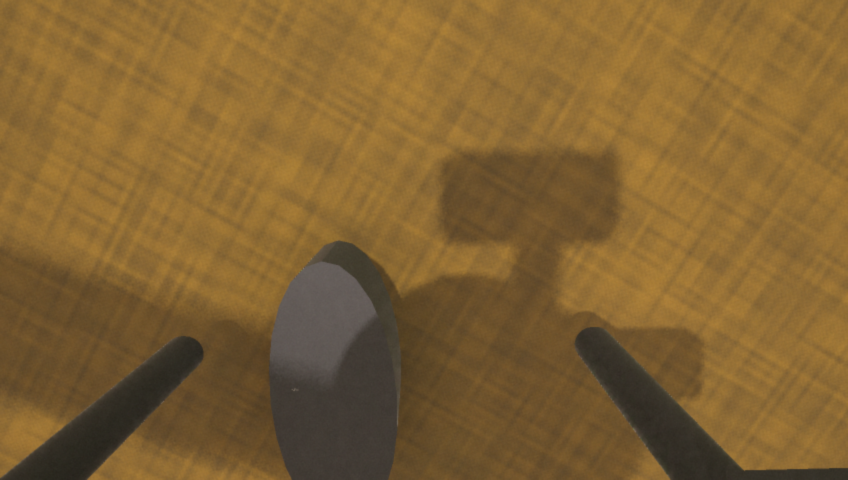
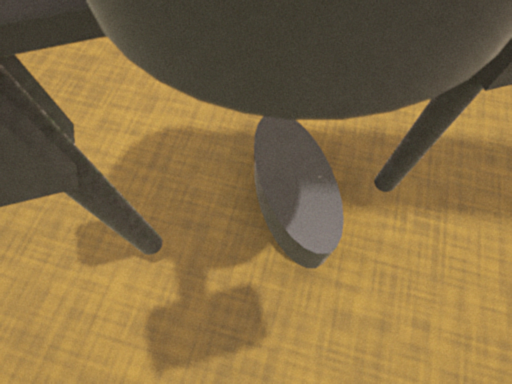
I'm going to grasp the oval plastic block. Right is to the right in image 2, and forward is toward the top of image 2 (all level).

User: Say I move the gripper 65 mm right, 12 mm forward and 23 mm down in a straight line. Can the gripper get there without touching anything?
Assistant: No.
